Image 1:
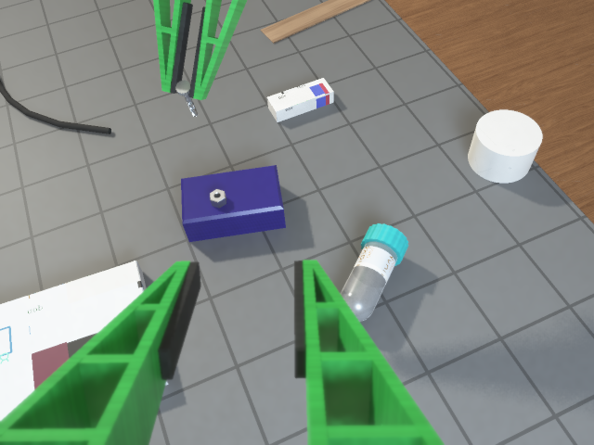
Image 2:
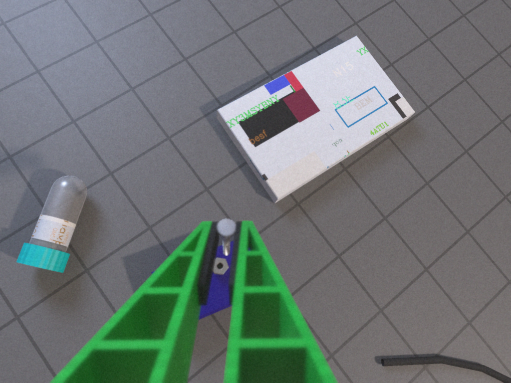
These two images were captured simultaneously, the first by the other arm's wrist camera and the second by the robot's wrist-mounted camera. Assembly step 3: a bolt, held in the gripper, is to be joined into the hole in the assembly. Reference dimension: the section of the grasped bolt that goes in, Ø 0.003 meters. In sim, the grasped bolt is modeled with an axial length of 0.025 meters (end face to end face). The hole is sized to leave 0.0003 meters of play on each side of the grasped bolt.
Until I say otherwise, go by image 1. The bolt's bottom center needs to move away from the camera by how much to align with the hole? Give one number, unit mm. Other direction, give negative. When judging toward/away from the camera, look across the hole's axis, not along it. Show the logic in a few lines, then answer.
Bottom at [195, 114], hole at [217, 195]
Gap along the axis ≈ 66.7 mm
Pushed straight in, it lands at [217, 195]
Its miss has a component of 0.2 px toward the camera
Scale that way ≈ 1.28 px/mm
Offset = 0.2 / 1.28 = 0.2 mm
Answer: 0.2
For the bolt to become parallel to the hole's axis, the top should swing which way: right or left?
right
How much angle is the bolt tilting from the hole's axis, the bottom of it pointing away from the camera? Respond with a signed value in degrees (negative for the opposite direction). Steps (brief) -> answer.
If it were straight, the bolt would be seen about 48° from end-on
It's seen about 33° from end-on
Its top leans 48 - 33 = 15° toward the camera, so its bottom points away from the camera
Answer: 15
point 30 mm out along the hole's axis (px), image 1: [208, 162]
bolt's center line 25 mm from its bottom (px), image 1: [183, 86]
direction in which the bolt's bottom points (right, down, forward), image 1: [0.05, 0.33, 0.94]
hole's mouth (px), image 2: [220, 265]
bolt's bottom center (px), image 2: [226, 252]
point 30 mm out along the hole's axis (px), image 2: [222, 260]
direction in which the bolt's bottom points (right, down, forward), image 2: [-0.08, 0.51, 0.86]
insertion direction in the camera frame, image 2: [-0.15, 0.26, 0.95]
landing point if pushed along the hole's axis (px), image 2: [219, 265]
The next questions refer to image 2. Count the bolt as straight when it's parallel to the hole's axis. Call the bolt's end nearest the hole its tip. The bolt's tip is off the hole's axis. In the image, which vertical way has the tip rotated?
Down
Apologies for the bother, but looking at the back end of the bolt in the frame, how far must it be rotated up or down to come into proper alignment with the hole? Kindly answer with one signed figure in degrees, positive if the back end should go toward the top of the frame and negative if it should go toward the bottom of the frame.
-15°
